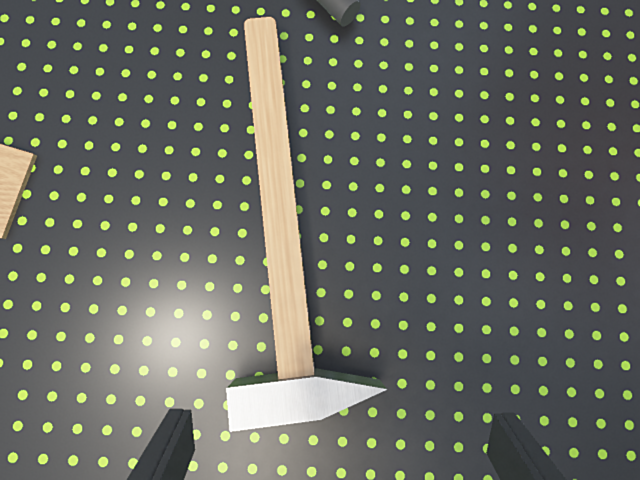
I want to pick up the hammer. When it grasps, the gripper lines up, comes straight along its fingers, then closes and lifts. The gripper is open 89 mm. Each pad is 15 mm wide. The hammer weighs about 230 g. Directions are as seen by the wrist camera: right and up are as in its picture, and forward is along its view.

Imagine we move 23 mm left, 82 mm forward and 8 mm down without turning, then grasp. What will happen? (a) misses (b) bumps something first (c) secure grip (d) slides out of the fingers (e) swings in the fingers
b

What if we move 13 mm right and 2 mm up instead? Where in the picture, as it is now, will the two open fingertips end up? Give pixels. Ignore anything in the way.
(239, 422) and (533, 426)

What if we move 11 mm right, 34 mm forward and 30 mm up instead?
(252, 306) and (478, 310)

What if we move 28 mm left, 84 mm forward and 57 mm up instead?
(196, 238) and (363, 242)

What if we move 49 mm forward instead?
(232, 370) and (437, 373)
